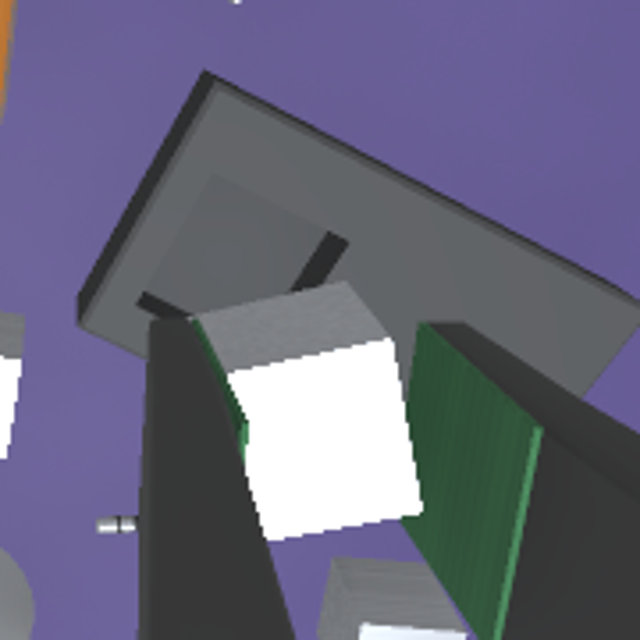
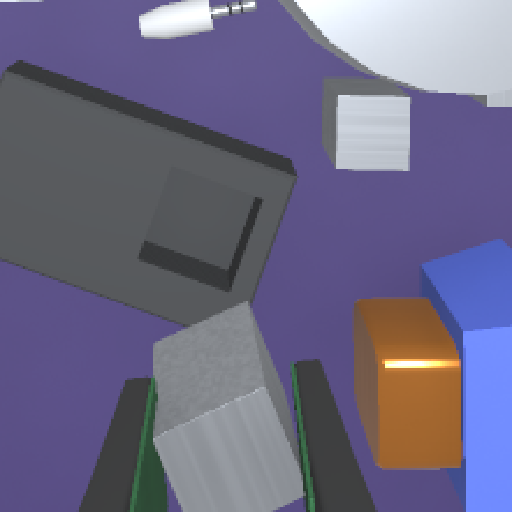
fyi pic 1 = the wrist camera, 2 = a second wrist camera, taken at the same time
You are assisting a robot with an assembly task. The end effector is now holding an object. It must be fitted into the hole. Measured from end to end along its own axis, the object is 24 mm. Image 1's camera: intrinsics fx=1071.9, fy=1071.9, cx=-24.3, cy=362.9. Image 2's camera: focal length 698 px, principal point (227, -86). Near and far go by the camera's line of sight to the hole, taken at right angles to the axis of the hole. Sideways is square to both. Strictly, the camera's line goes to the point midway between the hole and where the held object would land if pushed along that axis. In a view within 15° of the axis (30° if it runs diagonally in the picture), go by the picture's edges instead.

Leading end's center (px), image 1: (279, 373)
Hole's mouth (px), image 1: (240, 274)
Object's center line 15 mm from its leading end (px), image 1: (296, 415)
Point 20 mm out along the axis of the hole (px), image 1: (260, 312)
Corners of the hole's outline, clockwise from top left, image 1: (213, 171), (350, 242), (266, 370), (134, 306)
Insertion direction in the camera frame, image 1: [0.07, -0.38, 0.92]
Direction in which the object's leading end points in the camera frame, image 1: [0.13, -0.31, 0.94]
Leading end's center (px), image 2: (219, 366)
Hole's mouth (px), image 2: (200, 229)
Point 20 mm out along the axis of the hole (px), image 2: (199, 262)
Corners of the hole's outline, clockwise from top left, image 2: (171, 165), (263, 199), (229, 292), (137, 259)
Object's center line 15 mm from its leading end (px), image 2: (226, 423)
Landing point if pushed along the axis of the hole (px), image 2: (216, 243)
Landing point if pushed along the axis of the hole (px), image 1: (219, 250)

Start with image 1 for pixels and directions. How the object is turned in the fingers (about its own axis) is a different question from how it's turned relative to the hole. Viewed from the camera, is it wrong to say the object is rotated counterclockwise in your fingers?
No

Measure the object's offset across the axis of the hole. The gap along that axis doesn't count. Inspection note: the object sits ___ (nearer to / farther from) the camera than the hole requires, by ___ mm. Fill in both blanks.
Nearer to, 6 mm

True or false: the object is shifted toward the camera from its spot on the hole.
True

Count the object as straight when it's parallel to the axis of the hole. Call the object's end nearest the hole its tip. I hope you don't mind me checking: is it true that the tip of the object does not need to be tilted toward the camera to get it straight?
No

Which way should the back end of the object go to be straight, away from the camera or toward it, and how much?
Away from the camera, 5 degrees.

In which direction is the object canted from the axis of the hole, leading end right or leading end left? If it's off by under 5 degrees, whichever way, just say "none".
none

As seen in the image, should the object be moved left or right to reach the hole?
Right
